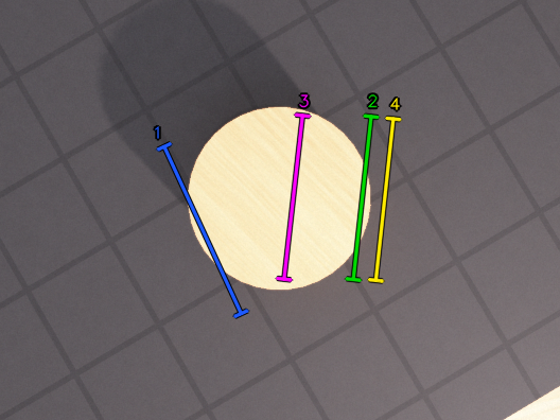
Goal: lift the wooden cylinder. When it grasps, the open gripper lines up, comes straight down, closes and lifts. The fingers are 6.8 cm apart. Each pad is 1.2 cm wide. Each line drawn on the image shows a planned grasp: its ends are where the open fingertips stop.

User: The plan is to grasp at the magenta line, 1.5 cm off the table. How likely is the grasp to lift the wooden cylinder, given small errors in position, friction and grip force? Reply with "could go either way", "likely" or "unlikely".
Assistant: unlikely
